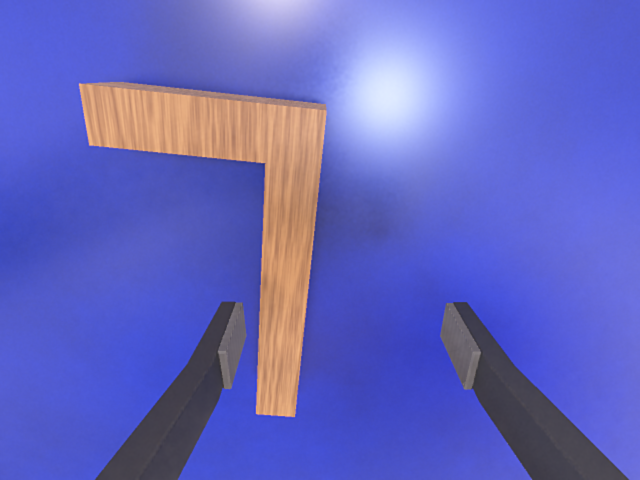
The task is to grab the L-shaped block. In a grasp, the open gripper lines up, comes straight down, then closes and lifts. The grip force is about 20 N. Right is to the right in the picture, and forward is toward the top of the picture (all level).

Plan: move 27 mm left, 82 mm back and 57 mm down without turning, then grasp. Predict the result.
It's held firmly, and lifts cleanly.

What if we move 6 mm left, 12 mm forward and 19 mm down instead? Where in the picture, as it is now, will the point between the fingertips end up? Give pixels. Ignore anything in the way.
[325, 260]

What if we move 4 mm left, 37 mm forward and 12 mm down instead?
[330, 200]
